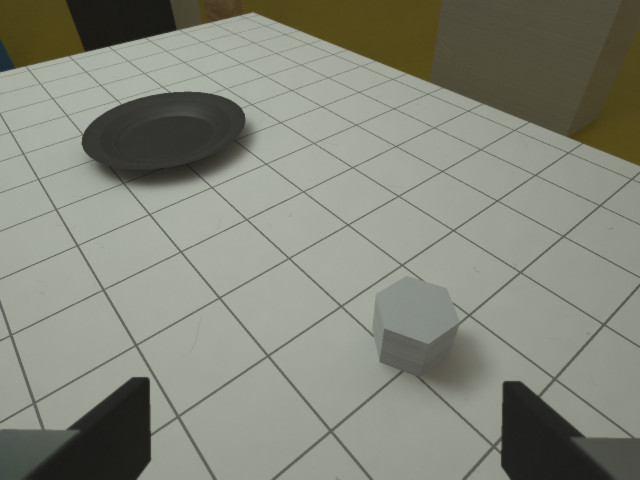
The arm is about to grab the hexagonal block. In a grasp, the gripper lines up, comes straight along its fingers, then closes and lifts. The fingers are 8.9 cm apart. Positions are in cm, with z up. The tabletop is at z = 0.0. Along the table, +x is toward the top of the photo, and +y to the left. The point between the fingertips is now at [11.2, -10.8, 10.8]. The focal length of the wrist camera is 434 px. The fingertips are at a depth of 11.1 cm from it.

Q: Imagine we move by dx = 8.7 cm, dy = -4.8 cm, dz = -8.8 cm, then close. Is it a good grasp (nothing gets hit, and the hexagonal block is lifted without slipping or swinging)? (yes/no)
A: yes

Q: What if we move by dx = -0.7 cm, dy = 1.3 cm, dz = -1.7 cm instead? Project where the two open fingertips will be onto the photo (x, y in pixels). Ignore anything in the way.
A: [116, 469] and [444, 474]

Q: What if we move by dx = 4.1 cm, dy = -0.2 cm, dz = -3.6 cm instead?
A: [214, 354] and [447, 357]

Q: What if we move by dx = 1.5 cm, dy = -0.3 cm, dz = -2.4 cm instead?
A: [196, 406] and [475, 409]

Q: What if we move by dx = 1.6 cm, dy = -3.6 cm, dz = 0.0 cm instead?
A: [293, 361] and [611, 364]
